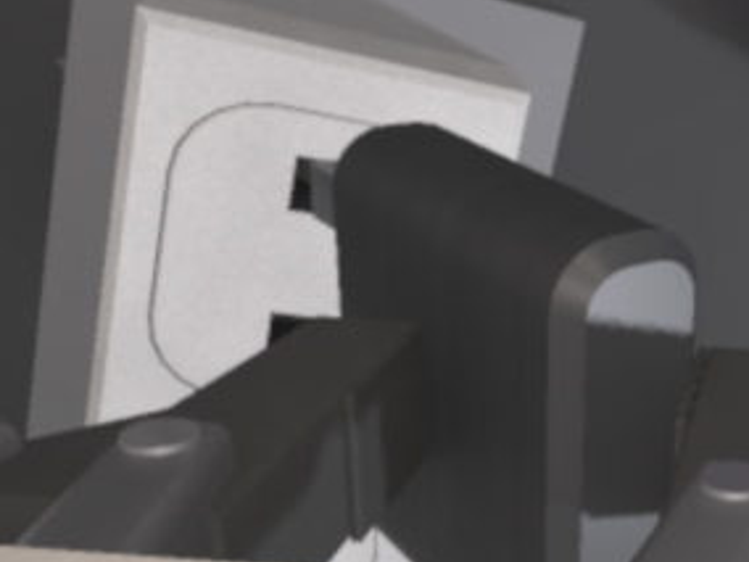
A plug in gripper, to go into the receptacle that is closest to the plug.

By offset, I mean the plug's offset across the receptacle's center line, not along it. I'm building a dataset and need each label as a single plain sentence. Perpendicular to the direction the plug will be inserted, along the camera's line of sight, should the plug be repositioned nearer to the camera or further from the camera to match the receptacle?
It should be repositioned further from the camera.
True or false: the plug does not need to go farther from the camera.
False
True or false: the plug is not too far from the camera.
True
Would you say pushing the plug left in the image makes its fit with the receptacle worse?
No
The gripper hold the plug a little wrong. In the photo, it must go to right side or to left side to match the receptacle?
Left side
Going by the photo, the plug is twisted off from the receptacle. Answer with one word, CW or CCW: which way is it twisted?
CCW
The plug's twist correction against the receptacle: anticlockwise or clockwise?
The twist correction is clockwise.
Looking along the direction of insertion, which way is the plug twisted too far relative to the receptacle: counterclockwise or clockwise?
counterclockwise
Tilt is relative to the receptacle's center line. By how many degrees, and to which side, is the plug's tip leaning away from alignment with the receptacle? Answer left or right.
23 degrees, left
